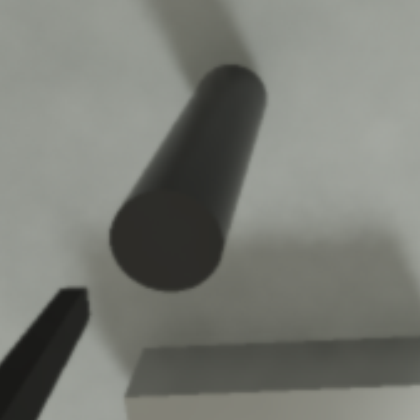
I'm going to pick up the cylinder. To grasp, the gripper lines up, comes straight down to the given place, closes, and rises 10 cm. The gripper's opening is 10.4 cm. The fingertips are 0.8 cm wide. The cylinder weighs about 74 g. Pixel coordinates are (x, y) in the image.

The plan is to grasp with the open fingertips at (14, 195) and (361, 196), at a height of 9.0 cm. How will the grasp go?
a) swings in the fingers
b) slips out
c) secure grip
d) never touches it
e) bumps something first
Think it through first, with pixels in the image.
Way in: clear.
The fingers overlap it by 2.4 cm from their tips.
Width at the pads: 2.9 cm
Once gripped, the pads press on it head-on.
Weight: about 74 g
Center of mass: (207, 153), 0.1 cm horizontally from the middle of where it's gripped
The pads can hold that.
Answer: c
